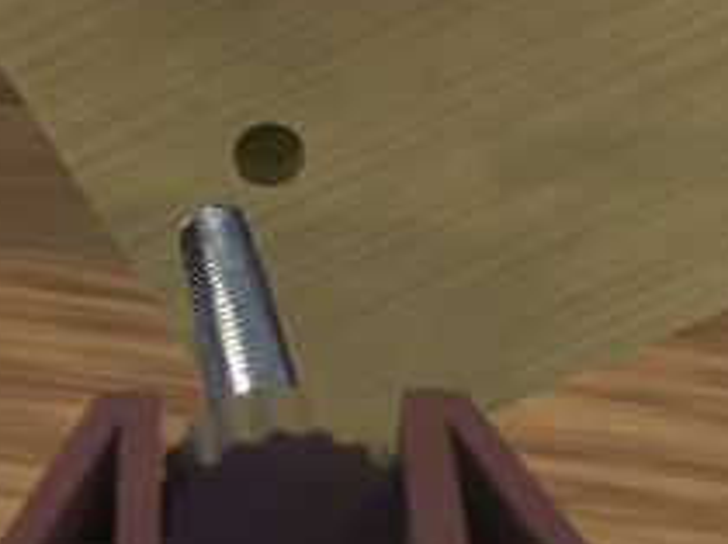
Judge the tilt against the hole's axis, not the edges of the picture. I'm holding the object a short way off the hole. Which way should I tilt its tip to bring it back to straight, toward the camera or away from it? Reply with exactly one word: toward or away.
toward

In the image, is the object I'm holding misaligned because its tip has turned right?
No

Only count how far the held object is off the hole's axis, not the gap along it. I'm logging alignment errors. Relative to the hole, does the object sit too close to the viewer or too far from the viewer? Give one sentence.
It sits too close to the viewer.

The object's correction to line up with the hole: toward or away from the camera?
Away

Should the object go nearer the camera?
No

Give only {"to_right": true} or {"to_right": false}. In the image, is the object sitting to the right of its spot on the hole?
{"to_right": false}

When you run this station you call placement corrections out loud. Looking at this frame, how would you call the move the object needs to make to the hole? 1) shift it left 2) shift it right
2
